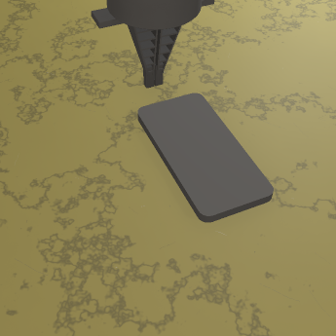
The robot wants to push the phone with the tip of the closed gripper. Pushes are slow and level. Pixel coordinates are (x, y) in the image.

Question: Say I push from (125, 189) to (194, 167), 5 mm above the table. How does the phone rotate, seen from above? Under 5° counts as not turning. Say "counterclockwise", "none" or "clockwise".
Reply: counterclockwise

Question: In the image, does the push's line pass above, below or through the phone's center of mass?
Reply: Below it

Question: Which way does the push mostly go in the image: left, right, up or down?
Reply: right
